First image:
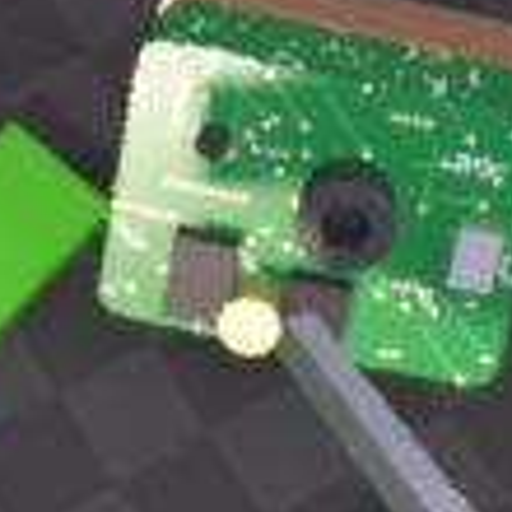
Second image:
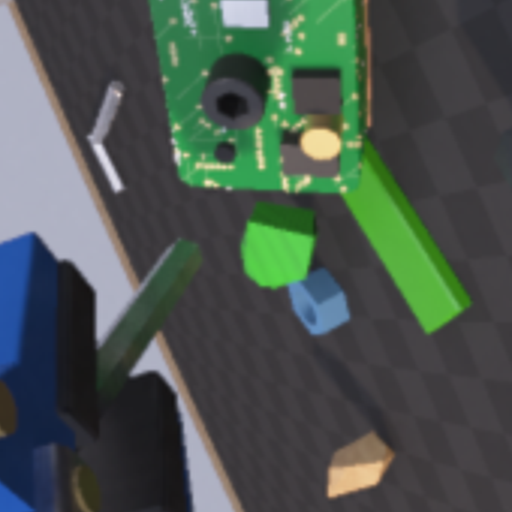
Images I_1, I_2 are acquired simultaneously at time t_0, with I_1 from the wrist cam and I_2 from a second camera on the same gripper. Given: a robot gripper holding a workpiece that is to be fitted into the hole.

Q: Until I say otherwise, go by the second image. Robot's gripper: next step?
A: Tilt the workpiece's tail end 7.1° right and 24.3° away from the camera, pivoting on its tip. Roll it 14.7° clockwise, as seen from its tail end. Move the workpiece 5 mm toward the camera. Then push it straight in.
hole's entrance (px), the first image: (345, 228)
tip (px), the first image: (298, 336)
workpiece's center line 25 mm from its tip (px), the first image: (410, 483)
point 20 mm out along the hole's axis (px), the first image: (342, 303)
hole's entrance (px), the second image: (232, 106)
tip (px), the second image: (185, 254)
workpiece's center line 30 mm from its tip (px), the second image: (128, 336)
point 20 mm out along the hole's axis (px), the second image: (209, 181)
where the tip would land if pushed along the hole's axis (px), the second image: (225, 124)
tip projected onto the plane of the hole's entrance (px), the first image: (312, 208)
